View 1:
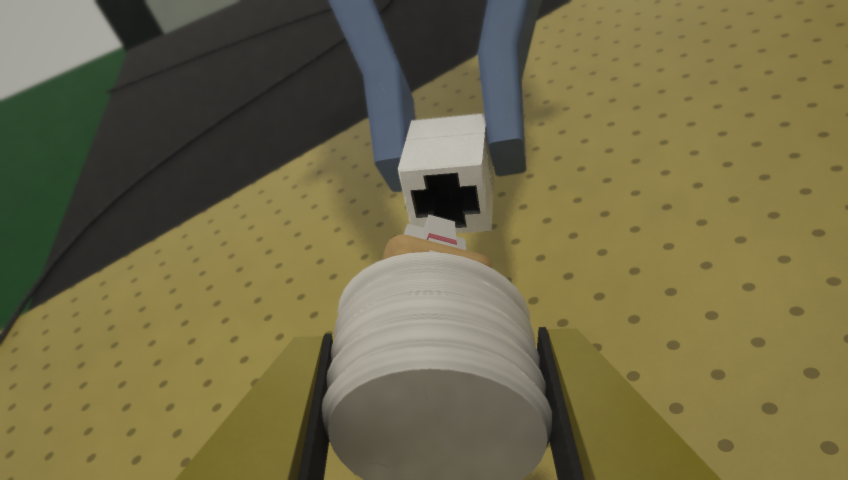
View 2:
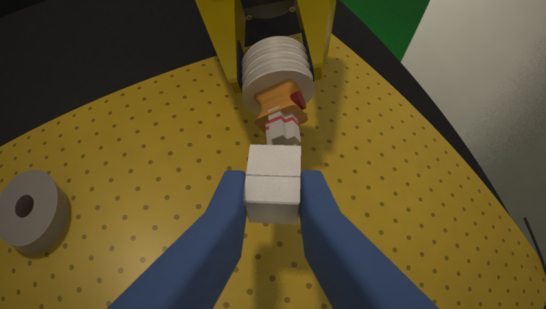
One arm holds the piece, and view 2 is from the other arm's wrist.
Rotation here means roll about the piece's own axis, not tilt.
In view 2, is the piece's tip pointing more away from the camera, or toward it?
toward
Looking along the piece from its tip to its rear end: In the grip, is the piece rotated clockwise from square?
no
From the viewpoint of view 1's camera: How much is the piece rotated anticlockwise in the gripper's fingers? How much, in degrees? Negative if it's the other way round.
-20
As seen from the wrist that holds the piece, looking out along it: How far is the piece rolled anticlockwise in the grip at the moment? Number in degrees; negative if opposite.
-20
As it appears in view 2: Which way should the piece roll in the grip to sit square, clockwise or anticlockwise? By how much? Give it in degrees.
clockwise, 20°
